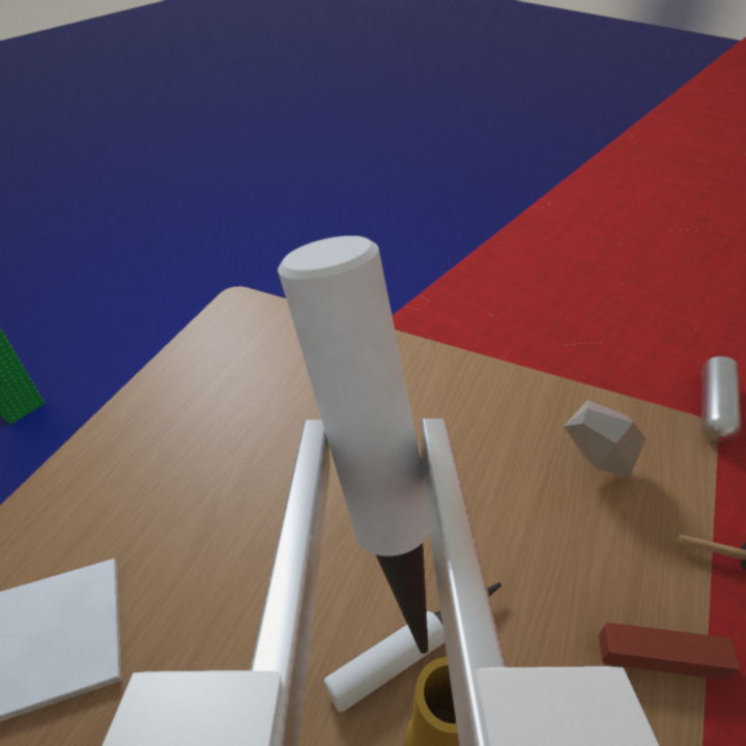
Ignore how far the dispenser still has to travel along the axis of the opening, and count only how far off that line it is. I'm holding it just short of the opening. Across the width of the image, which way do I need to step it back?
To the right.

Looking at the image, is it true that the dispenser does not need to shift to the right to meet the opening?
No

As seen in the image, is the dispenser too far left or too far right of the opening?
Too far left

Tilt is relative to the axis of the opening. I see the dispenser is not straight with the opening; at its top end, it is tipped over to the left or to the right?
It is tipped to the left.

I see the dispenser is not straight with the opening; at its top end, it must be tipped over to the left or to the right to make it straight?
It must be tipped to the right.

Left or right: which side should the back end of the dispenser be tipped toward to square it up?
Right

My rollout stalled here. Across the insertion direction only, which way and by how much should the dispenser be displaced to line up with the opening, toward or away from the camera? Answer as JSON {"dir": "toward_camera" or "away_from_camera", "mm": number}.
{"dir": "away_from_camera", "mm": 2.7}

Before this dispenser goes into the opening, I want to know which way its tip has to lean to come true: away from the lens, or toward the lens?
Away from the lens

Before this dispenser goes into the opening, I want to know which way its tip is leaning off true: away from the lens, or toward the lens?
Toward the lens

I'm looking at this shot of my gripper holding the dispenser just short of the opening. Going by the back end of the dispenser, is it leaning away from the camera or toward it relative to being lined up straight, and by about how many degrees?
Away from the camera, 11°
